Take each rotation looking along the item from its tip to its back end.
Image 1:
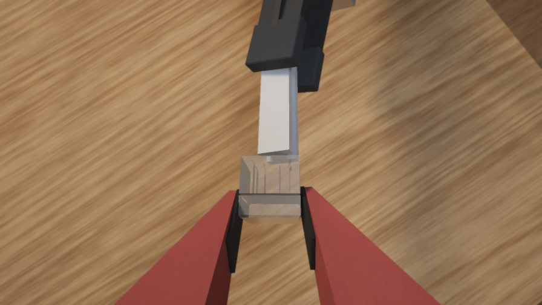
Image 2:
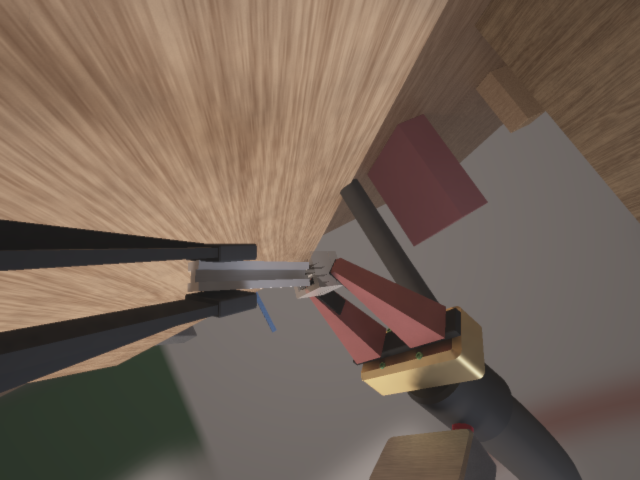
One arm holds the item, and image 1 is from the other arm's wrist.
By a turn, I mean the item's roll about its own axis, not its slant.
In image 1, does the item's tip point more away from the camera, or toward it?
toward
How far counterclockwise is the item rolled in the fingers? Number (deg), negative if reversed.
-9
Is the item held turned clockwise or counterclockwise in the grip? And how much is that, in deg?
clockwise, 9 degrees
